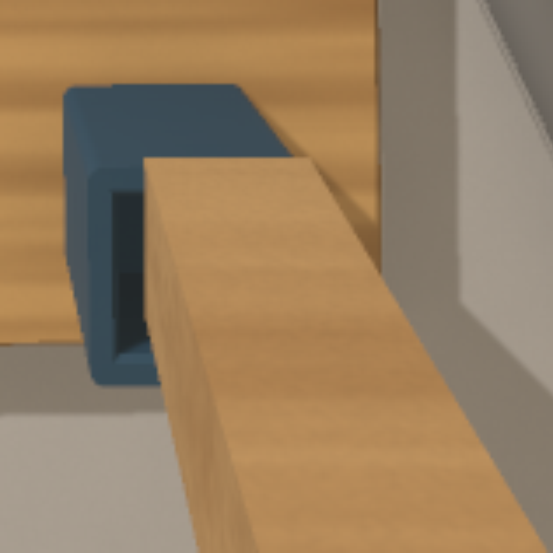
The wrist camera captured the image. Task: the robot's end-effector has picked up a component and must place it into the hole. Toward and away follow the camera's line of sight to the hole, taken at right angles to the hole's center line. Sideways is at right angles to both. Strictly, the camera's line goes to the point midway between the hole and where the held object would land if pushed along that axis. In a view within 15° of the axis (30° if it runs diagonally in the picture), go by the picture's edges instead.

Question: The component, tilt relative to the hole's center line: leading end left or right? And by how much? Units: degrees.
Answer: 3° right

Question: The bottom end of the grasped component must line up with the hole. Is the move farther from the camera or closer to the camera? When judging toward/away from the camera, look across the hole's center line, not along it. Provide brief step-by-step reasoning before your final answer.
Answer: Leading end at (226,237), hole at (198,276)
Gap along the axis ≈ 5.8 mm
Pushed straight in, it lands at (212,209)
Its miss has a component of 54.4 px closer to the camera
Scale that way ≈ 11.39 px/mm
Offset = 54.4 / 11.39 = 4.8 mm
Answer: Farther

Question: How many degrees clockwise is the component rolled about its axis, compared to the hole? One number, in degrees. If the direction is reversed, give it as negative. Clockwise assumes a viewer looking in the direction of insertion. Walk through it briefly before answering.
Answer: Across its leading end, its midline runs from (144,237) to (308,237)
Matched to the hole, that would run from (144,237) to (308,237)
So it's rolled about 0°
Answer: 0

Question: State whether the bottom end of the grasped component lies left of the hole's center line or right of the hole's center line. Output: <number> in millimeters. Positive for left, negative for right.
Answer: -3.6

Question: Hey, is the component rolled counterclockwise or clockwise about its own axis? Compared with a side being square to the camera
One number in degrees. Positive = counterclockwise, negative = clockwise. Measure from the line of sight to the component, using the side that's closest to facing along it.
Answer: -20

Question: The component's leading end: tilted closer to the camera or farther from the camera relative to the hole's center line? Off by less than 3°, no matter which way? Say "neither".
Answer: neither

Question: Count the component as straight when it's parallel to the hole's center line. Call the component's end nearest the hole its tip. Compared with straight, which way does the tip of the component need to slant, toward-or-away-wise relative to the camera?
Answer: Away from the camera
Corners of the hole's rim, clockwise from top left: (117,197), (277,195), (279,354), (120,356)
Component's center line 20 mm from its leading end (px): (281,377)
